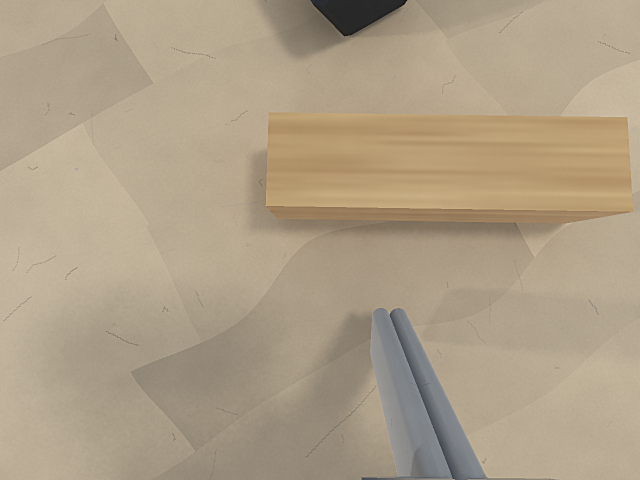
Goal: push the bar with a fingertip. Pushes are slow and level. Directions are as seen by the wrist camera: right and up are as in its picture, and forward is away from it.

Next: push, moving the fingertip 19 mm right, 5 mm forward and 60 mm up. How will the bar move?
It slides along with almost no turn.
